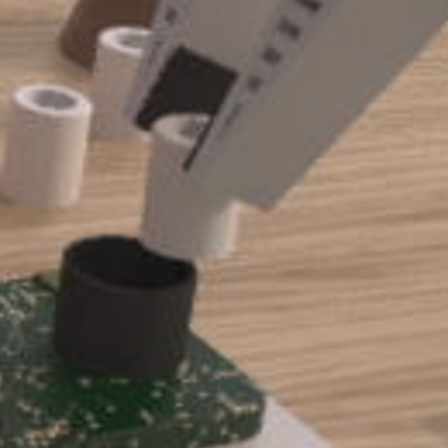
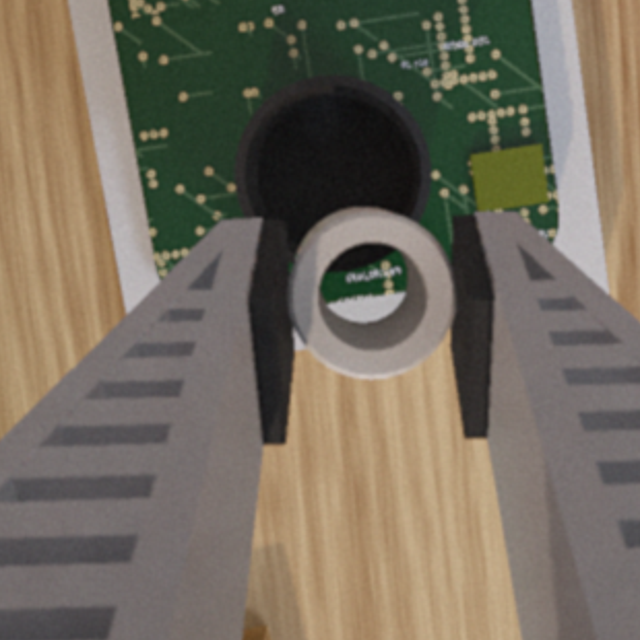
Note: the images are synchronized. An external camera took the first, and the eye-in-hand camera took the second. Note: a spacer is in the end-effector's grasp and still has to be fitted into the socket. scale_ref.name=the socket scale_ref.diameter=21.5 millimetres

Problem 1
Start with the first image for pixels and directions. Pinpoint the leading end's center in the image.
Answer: (186, 241)

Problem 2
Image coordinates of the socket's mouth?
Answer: (130, 263)

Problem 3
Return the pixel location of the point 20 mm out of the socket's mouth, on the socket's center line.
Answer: (146, 158)

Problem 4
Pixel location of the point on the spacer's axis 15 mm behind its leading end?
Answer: (196, 162)

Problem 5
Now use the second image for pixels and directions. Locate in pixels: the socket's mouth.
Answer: (333, 174)

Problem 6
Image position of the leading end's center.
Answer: (363, 277)

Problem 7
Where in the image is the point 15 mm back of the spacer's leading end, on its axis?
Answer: (369, 290)

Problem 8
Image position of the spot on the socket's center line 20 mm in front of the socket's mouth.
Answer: (328, 172)

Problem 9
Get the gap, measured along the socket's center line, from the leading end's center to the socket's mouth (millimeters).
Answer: 1.9

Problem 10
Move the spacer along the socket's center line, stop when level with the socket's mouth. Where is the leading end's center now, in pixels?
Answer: (363, 275)

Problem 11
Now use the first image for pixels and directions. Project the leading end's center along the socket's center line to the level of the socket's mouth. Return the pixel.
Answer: (184, 251)

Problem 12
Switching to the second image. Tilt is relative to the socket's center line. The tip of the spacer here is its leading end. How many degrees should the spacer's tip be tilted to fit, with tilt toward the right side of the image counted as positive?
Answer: 2.3°

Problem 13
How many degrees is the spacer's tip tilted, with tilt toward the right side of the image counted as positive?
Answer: -2.3°

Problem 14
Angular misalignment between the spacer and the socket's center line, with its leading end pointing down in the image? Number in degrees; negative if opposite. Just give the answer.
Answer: 0.3

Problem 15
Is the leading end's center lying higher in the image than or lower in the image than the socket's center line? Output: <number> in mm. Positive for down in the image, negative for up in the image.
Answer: 12.3

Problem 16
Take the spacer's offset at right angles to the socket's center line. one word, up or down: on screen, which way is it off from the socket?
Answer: down

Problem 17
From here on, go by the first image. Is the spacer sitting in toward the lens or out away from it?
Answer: out

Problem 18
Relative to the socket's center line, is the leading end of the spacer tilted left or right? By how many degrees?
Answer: 1.4 degrees right
